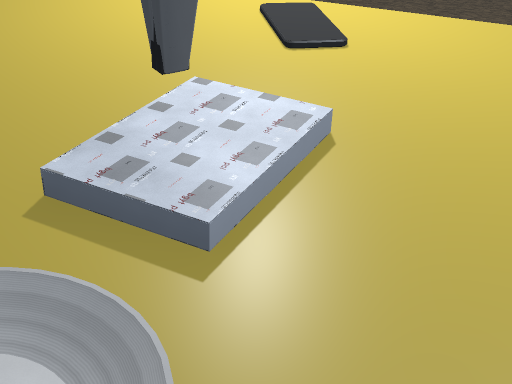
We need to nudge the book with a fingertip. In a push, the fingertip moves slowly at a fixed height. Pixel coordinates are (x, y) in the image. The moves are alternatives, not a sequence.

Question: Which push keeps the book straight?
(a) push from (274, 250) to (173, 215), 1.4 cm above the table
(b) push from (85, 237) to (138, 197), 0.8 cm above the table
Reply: (b)
